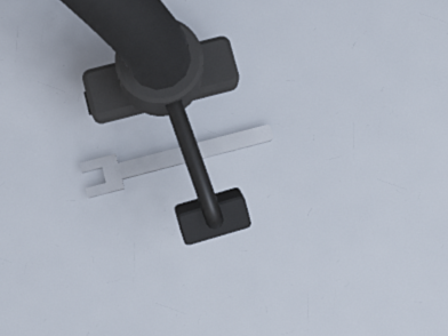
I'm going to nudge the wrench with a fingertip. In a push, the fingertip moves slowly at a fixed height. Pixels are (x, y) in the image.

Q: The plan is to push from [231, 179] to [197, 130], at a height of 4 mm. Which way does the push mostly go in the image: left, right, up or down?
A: up

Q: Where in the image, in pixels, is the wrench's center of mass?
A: [169, 158]

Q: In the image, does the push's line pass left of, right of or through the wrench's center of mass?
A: Right of it

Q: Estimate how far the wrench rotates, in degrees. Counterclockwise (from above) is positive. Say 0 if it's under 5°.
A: 24
